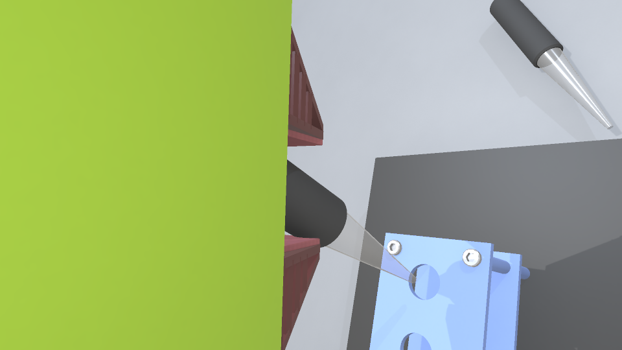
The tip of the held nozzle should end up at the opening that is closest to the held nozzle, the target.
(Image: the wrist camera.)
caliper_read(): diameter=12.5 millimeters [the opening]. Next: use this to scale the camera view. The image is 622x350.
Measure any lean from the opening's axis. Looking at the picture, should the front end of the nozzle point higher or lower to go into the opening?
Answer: higher
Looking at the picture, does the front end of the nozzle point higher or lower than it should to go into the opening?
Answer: lower
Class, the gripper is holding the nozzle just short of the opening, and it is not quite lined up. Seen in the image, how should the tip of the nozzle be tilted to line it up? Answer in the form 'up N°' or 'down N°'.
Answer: up 13°
